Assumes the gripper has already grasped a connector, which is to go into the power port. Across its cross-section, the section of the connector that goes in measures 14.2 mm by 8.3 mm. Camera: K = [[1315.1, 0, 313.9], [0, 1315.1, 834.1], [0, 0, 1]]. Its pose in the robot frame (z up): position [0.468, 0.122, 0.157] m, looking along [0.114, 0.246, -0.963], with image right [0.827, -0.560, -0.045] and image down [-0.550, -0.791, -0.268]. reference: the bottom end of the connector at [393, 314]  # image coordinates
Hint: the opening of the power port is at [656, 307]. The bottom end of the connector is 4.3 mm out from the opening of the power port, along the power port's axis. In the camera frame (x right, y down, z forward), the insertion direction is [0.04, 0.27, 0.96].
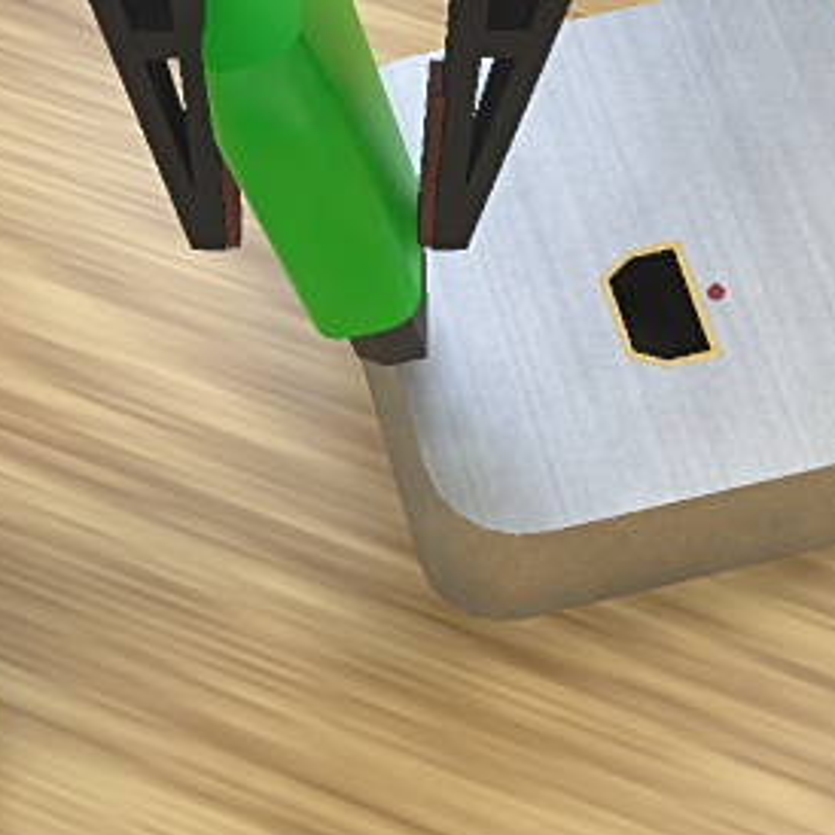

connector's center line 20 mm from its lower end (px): [336, 186]
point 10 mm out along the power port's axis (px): [675, 247]
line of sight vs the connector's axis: 42°
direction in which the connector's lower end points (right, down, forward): [0.34, 0.29, 0.90]
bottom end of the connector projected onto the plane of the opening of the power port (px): [392, 337]
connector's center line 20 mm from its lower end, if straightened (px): [395, 184]
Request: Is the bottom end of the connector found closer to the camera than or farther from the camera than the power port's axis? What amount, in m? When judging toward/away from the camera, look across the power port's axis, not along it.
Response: 0.0088 m closer
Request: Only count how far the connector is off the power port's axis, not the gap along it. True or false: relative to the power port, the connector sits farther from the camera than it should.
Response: False
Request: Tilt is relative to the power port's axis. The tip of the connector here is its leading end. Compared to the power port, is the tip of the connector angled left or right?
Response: Right.
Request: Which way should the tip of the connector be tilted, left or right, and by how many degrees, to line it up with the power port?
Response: Left, 17 degrees
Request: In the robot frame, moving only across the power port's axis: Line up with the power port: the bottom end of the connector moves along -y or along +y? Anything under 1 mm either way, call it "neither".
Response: -y
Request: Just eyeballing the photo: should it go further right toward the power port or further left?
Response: It should go further right.
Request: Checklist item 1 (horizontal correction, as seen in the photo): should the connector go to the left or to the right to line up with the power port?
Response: Right
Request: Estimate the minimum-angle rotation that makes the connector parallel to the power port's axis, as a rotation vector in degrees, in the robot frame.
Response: [12, 13, 0]
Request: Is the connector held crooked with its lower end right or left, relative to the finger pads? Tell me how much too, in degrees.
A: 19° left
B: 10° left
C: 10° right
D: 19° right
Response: D
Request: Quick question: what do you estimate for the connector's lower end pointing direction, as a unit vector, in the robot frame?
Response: [0.22, -0.20, -0.95]
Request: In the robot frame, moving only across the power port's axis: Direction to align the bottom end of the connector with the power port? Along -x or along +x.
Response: +x
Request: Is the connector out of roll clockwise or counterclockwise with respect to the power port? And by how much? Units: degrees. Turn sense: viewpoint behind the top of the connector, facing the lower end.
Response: 14° clockwise
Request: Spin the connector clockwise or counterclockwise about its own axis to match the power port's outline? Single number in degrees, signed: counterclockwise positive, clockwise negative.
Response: 14
